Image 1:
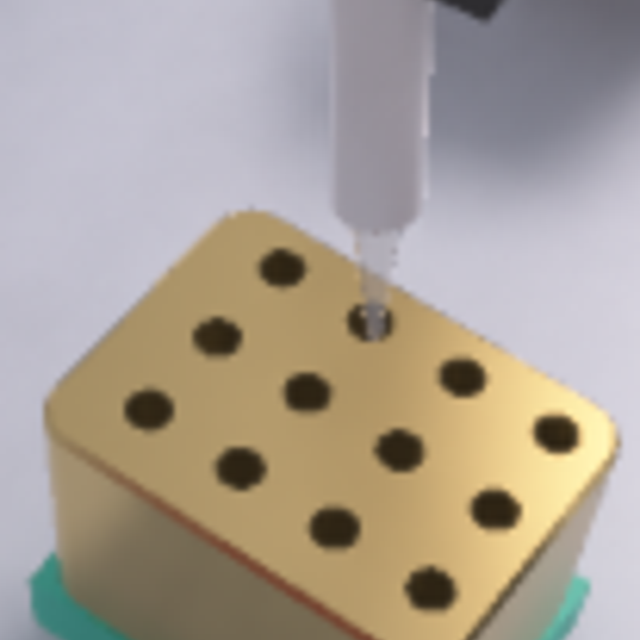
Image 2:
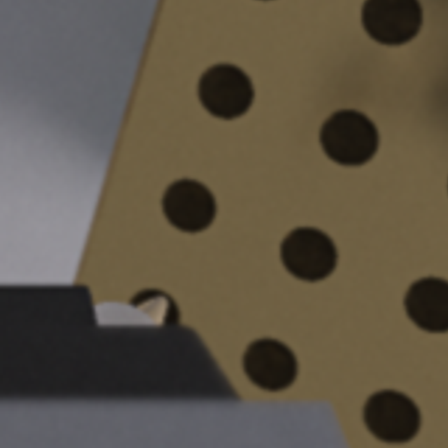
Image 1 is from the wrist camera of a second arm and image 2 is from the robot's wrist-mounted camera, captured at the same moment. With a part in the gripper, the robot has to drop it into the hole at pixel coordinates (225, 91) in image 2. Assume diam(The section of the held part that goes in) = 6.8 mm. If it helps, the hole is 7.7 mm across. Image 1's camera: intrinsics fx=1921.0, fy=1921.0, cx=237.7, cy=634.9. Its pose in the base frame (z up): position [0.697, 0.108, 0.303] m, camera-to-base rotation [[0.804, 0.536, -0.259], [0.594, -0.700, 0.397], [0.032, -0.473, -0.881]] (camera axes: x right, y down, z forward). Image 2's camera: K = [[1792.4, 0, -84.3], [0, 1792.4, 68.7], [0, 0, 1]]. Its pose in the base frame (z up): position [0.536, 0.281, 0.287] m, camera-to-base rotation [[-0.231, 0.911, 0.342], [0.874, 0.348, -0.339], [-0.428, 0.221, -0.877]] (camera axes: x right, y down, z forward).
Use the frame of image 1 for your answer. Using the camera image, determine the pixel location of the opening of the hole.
[240, 468]
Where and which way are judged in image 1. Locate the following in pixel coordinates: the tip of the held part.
[373, 338]
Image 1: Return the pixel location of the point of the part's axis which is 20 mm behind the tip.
[376, 222]
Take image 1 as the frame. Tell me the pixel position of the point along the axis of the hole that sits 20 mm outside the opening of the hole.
[245, 389]
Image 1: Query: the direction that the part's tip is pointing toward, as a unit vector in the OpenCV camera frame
[0.04, 0.59, 0.81]
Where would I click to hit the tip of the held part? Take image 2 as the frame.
[161, 302]
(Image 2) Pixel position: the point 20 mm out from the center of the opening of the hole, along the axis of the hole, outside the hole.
[180, 129]
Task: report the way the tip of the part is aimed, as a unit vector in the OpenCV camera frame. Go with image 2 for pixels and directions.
[0.33, -0.12, 0.94]
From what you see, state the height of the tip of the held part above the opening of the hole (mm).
35.9
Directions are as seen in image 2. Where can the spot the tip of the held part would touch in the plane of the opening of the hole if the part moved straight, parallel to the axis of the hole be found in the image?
[244, 211]
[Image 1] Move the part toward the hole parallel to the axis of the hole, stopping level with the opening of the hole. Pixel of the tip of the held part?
[350, 486]
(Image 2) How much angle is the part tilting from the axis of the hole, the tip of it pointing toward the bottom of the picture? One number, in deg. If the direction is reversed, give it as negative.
7
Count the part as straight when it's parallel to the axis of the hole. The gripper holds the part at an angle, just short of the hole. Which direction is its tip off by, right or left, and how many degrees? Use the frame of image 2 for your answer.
Left, 6 degrees
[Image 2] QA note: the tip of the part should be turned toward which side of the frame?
Right
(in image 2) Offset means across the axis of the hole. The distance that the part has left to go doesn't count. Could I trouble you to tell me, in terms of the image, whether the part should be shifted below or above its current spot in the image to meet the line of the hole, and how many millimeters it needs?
Above, 16.2 mm
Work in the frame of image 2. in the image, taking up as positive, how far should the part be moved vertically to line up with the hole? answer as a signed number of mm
+16.2 mm
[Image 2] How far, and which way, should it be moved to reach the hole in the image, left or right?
3.3 mm left
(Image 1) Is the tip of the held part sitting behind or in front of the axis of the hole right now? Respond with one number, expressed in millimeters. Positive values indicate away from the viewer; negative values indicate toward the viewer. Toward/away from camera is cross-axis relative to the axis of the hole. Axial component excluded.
-1.3
